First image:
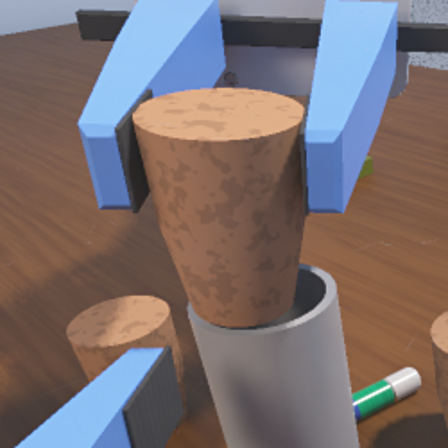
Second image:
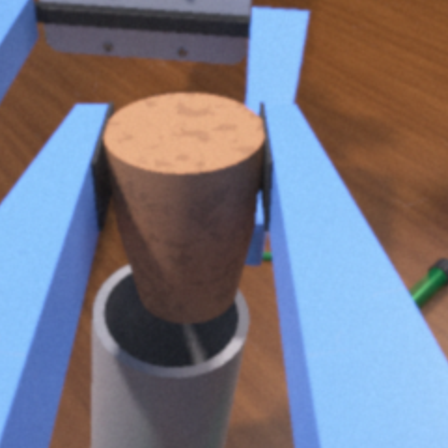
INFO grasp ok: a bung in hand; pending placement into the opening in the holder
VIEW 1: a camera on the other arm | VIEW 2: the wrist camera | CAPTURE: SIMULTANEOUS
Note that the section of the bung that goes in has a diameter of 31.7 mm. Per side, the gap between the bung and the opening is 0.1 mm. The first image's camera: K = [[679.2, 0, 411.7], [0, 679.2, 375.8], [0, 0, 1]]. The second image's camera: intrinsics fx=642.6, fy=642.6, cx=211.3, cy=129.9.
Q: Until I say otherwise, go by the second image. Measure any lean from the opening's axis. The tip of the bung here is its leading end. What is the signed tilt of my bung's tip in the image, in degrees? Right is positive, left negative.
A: 6°
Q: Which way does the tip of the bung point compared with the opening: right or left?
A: Right
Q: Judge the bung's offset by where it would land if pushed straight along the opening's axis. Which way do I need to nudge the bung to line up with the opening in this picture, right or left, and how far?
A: Left, 3 mm
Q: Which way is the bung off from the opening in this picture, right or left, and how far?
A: Right, 3 mm
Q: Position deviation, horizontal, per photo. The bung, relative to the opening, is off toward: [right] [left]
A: Right
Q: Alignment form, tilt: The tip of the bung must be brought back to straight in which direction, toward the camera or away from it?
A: The tip must be brought back 2° away from the camera.
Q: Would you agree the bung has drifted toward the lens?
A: No
